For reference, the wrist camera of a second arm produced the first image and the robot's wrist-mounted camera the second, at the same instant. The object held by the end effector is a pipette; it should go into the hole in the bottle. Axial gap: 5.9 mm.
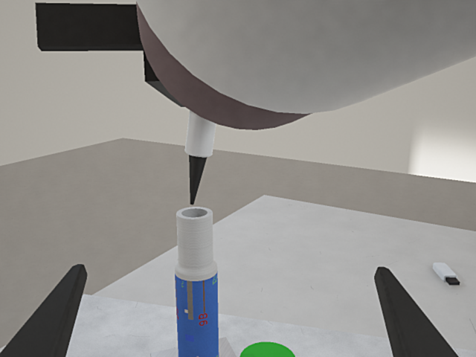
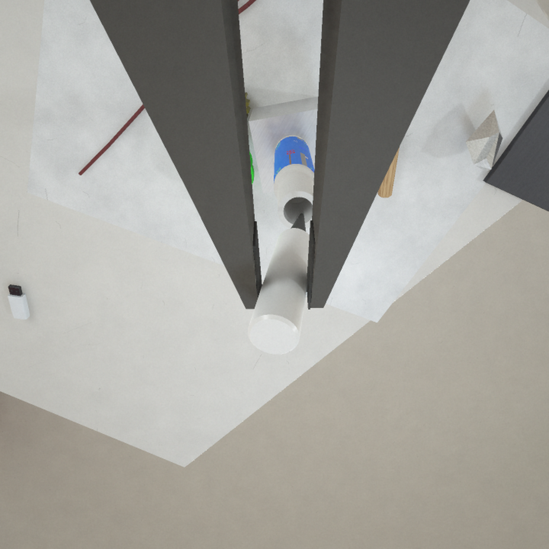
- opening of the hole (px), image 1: (194, 212)
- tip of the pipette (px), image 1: (191, 204)
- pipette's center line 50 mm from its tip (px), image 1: (202, 124)
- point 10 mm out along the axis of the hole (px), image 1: (194, 197)
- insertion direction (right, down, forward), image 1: [0.00, 0.96, 0.27]
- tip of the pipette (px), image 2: (301, 215)
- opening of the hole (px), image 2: (298, 211)
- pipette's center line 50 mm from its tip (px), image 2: (290, 264)
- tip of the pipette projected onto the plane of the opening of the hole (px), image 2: (301, 210)
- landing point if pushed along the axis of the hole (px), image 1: (192, 213)
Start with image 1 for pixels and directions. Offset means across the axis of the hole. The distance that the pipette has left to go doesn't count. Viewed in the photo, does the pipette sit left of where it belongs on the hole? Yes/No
Yes
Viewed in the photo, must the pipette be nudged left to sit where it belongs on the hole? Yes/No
No
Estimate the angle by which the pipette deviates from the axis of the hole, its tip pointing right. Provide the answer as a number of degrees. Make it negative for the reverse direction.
-9
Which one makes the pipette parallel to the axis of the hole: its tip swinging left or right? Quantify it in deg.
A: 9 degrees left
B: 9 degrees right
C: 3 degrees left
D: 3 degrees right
B
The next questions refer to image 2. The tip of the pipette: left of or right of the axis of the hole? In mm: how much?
right, 2 mm
